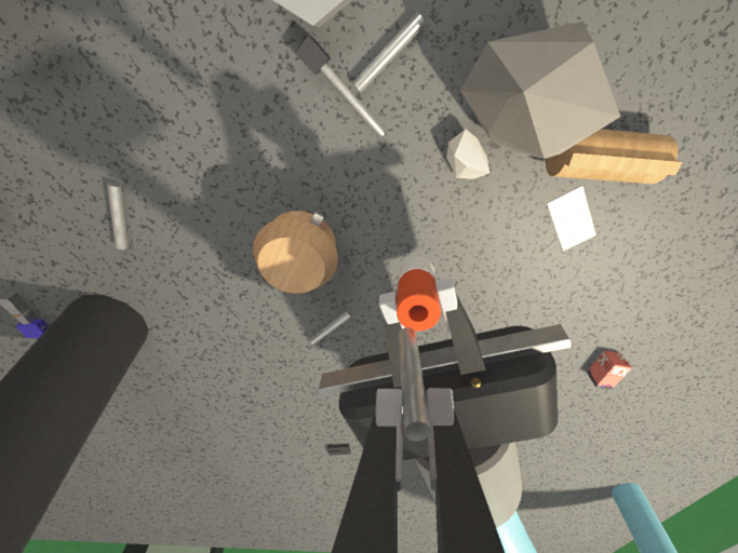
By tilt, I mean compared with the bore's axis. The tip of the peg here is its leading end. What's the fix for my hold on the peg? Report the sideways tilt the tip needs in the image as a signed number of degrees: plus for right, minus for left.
4°

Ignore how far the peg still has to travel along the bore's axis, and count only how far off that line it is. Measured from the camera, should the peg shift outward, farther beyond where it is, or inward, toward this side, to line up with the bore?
Inward

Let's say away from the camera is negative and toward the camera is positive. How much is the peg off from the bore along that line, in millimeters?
-3.1 mm

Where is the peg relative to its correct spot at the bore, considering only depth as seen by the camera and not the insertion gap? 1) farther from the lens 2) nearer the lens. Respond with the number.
1

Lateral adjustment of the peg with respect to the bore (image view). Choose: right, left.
Right

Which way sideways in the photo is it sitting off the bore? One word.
left

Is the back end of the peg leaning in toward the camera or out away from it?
toward

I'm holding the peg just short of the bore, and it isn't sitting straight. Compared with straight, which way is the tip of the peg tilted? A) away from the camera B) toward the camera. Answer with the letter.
A
